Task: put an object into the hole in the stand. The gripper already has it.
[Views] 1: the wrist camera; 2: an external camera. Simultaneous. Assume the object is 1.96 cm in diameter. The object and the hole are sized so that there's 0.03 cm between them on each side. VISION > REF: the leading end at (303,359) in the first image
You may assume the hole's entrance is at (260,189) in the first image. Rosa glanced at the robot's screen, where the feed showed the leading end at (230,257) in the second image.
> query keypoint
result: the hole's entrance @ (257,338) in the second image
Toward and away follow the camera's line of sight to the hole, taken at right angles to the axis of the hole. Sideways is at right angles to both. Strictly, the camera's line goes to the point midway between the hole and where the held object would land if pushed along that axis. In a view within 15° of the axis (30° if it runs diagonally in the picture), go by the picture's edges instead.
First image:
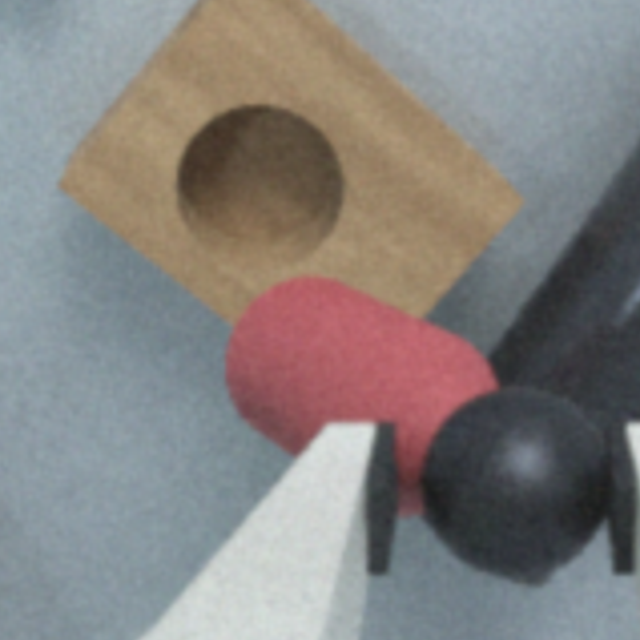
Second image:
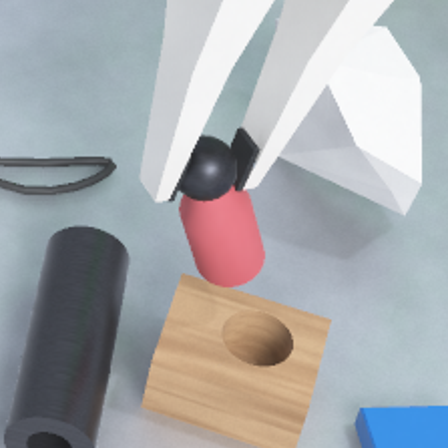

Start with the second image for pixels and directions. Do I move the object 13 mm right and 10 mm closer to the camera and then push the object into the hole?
No. Swing the object's rear end 15 deg right and 15 deg farther from the camera, pivoting on its leading end. Then make that move, and guide it straight in.
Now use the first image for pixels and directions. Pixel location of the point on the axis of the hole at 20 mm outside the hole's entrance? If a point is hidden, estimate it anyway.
(266,226)
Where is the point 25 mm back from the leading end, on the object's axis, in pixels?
(406,419)
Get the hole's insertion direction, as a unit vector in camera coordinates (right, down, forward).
[-0.16, -0.37, 0.91]
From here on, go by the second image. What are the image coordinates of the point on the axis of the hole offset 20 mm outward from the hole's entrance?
(270,292)
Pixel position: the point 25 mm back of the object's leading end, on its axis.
(216,210)
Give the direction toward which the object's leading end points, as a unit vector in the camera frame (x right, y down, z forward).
[0.32, 0.61, 0.72]
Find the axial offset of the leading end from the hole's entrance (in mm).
19
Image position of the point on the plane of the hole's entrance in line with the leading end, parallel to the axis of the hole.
(219,300)
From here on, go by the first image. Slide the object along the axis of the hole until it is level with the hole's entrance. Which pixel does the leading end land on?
(295,315)
